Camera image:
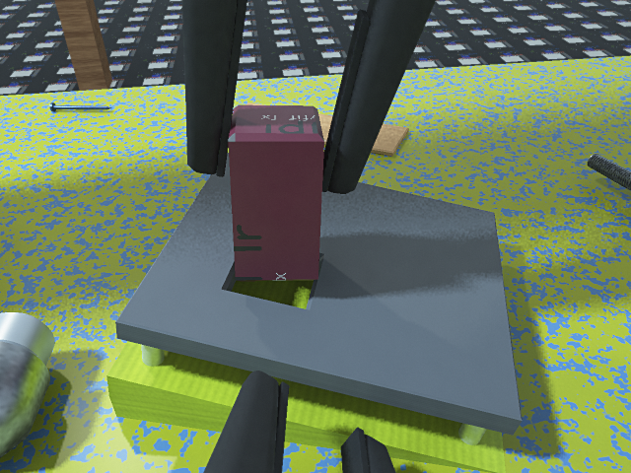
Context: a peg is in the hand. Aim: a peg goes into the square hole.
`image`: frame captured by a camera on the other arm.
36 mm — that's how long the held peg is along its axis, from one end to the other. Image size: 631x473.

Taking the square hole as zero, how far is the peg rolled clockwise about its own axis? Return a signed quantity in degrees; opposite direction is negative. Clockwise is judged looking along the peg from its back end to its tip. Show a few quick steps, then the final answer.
Across its tip, its midline runs from (242, 261) to (310, 260)
Matched to the square hole, that would run from (244, 256) to (309, 264)
So it's rolled about 14° counterclockwise
Answer: -14
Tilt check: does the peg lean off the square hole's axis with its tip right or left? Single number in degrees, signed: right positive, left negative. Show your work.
Tip at (276, 260)
30 mm back along its center line: (276, 144)
If it were straight, that would be at (291, 152)
The difference has a component of 16.7 px left
At about 4.77 px/mm, that's 16.7 / 4.77 = 3.5 mm
Its back end leans asin(3.5 / 30) = 7° that way, so its tip points right
Answer: 7
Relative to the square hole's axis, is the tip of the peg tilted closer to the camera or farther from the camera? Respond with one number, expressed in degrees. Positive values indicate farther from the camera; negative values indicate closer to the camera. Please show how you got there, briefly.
If it were straight, the peg would be seen about 49° from end-on
It's seen about 55° from end-on
Its back end leans 55 - 49 = 6° farther from the camera, so its tip points closer to the camera
Answer: -6
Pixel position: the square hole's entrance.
(275, 270)
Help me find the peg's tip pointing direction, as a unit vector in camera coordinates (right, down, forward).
[-0.03, 0.85, 0.53]
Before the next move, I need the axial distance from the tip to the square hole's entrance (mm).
3.2 mm
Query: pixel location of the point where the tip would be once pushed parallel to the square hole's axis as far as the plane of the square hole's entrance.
(275, 270)
